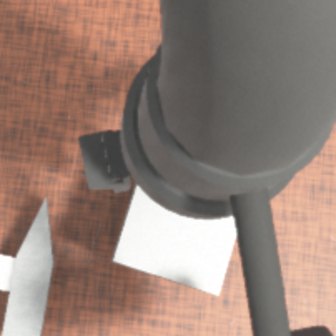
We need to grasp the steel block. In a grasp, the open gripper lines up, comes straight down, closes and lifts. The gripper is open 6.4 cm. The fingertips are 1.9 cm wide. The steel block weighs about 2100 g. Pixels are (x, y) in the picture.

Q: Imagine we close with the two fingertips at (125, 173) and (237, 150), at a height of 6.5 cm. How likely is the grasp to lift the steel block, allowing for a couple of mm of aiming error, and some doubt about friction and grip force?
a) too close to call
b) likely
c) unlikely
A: c
